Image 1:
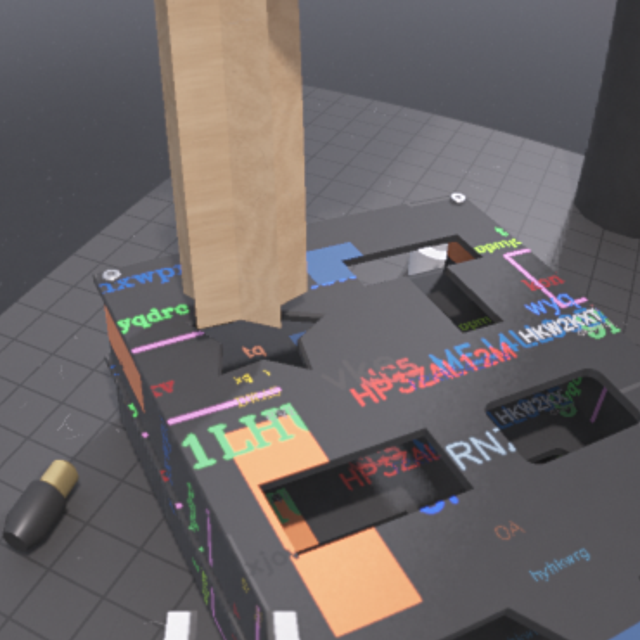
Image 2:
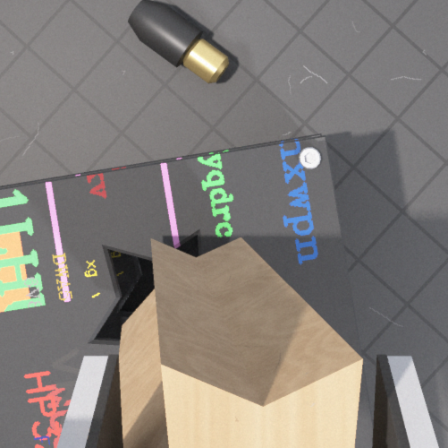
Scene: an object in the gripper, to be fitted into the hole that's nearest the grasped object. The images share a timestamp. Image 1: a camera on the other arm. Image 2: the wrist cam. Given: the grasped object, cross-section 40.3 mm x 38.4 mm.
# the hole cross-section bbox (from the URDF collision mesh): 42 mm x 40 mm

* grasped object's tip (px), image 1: (243, 301)
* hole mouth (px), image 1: (258, 332)
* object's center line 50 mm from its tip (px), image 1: (233, 150)
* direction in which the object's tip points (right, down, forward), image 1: [0.06, 0.81, 0.59]
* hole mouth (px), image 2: (162, 304)
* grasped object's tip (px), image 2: (195, 300)
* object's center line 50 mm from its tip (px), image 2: (208, 338)
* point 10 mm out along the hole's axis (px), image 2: (157, 312)
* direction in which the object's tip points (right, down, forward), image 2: [-0.11, 0.02, 0.99]
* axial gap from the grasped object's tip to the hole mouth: 5 mm
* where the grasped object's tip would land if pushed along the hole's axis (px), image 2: (197, 296)
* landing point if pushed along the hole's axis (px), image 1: (243, 314)

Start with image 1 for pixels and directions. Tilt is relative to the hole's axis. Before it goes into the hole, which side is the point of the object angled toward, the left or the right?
It's angled toward the right.

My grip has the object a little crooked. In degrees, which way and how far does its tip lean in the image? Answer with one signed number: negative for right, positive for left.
-3°

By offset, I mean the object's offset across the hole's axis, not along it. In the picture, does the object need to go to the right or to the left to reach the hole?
It needs to go to the right.

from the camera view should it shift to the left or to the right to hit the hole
to the right

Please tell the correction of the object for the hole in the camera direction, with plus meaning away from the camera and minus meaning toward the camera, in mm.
-9 mm

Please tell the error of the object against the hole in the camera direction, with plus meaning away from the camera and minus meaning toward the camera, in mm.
+9 mm

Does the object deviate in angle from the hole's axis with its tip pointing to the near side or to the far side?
near side

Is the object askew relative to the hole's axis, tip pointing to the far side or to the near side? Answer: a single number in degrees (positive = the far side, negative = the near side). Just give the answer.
-8

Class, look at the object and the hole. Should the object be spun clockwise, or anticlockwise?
anticlockwise
